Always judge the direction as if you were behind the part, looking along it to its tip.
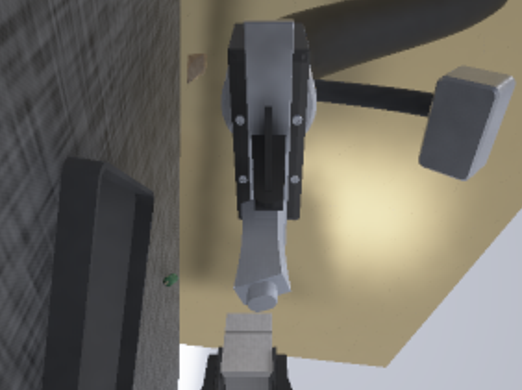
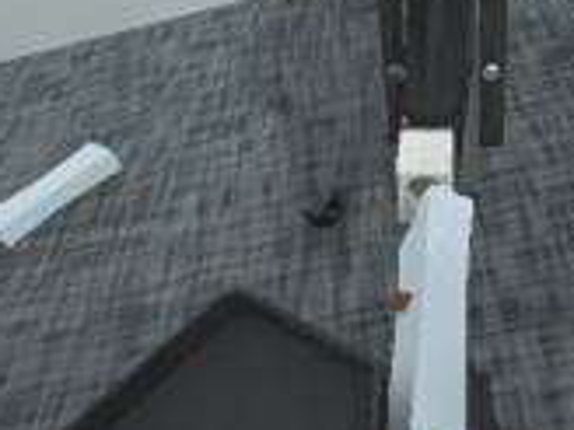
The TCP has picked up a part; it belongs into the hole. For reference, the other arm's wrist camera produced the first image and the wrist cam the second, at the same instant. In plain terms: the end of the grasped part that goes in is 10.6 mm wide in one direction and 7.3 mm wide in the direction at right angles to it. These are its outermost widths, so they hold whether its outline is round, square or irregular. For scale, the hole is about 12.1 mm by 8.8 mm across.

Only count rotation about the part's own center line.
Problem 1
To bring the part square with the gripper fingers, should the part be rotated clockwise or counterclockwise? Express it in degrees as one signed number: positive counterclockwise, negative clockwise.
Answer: 22.4
